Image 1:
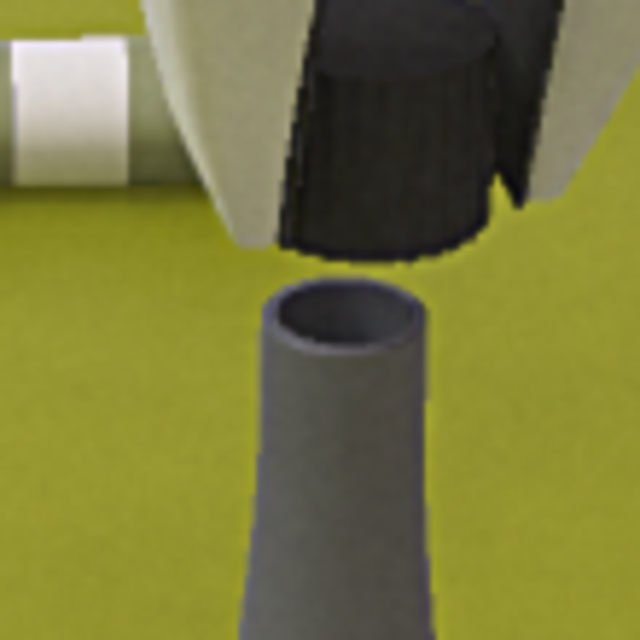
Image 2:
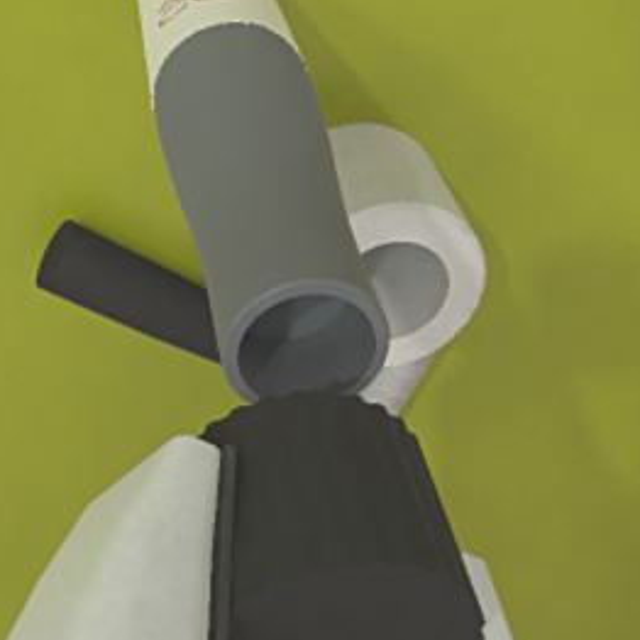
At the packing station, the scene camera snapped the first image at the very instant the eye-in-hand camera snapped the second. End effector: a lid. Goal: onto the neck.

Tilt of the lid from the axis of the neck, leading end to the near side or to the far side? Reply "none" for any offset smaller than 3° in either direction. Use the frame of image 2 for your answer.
none
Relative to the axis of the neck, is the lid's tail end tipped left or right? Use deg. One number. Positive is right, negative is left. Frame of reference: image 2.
0
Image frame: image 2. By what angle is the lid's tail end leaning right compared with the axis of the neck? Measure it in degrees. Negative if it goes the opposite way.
0
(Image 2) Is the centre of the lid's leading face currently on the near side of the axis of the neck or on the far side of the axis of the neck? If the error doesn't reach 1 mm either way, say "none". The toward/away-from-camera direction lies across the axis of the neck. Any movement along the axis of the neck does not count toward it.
Far side
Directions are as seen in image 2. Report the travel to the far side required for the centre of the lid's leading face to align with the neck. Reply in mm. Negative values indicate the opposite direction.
-3.3
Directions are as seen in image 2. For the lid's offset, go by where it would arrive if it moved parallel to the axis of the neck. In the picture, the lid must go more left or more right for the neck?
More right
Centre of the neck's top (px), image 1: (344, 313)
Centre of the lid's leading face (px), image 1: (369, 209)
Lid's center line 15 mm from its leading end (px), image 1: (373, 48)
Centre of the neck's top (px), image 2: (307, 352)
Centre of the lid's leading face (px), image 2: (295, 492)
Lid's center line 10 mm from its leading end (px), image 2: (318, 587)
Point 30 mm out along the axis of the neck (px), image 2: (387, 628)
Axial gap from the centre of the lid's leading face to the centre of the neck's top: 12.4 mm
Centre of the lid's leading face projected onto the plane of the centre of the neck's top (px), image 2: (271, 392)
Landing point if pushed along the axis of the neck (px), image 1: (365, 339)
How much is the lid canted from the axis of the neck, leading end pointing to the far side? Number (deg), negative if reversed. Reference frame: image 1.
0
